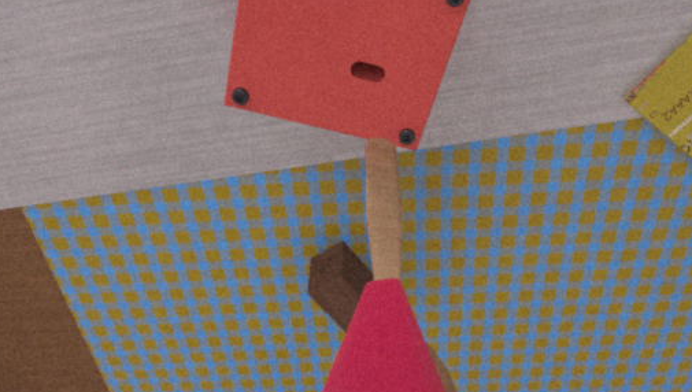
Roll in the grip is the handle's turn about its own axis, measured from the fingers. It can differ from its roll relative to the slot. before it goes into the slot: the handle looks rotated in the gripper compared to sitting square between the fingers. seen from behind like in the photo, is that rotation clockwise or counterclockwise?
clockwise

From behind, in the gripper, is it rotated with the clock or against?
with

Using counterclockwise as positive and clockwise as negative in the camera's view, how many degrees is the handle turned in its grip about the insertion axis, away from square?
-21°

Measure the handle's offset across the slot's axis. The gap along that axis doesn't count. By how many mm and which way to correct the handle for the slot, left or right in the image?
3.8 mm left

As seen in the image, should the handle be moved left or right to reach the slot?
Left

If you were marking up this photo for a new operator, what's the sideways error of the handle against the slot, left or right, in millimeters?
Right, 3.8 mm

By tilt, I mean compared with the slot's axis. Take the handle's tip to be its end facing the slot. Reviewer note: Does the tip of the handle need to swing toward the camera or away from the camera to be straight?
The tip needs to swing 3° toward the camera.

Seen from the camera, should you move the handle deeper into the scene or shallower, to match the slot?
Shallower

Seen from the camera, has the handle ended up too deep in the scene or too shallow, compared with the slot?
Too deep

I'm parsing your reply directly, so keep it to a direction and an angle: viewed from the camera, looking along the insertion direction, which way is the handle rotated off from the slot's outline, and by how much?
counterclockwise 4°

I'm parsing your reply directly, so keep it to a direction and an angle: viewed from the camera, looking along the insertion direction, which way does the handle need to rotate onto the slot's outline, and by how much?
clockwise 4°
